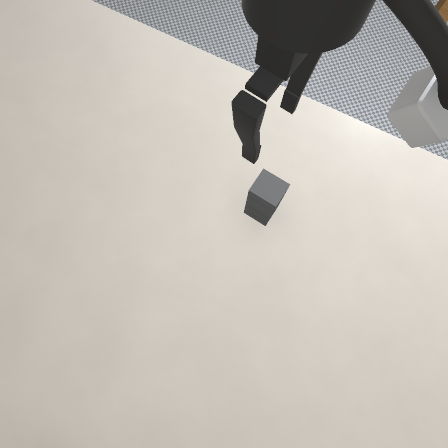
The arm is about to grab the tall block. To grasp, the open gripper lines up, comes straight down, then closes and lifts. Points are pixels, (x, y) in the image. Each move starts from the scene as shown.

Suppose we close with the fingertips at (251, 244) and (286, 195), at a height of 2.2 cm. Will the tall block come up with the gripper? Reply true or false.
true

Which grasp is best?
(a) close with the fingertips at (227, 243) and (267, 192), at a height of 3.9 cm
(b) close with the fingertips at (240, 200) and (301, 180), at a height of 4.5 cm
(b)

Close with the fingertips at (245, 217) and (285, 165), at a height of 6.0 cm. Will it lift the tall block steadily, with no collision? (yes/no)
yes

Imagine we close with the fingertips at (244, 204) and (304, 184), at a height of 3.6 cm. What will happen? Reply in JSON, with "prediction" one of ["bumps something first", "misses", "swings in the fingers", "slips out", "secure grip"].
{"prediction": "secure grip"}

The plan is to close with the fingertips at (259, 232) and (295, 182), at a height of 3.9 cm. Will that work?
Yes.

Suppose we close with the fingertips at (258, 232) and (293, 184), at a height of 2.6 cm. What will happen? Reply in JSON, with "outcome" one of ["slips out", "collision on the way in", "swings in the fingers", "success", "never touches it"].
{"outcome": "success"}
